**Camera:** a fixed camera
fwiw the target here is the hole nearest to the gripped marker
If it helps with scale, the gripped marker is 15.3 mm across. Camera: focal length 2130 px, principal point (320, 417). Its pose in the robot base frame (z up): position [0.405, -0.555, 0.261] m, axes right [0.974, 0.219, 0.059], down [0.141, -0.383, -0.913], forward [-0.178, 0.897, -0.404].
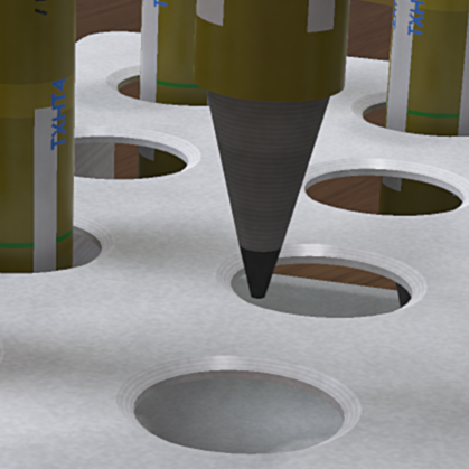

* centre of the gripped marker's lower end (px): (257, 296)
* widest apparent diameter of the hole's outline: 211 px
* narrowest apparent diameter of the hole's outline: 84 px
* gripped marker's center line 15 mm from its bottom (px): (264, 158)
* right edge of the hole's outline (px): (345, 407)
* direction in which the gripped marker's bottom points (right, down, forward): [-0.06, 0.91, 0.40]
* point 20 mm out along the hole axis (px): (248, 223)
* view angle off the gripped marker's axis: 69.3°
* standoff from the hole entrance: 11.7 mm
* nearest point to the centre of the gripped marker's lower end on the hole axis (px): (244, 299)
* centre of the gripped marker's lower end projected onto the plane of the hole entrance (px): (252, 398)
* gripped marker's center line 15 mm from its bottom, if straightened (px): (264, 158)

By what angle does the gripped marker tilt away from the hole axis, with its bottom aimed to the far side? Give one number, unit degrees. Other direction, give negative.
0.0

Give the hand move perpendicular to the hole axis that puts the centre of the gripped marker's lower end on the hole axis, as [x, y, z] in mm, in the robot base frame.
[-1.1, -1.4, 0.0]

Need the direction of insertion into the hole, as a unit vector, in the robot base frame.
[0.00, 0.00, -1.00]

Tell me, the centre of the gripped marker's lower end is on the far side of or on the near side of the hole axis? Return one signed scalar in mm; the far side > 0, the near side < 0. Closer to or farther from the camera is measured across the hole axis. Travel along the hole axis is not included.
1.1

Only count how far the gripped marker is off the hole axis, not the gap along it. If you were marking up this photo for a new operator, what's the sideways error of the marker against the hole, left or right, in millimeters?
Right, 1.4 mm

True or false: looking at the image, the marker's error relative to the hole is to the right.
True
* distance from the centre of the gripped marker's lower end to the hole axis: 1.8 mm
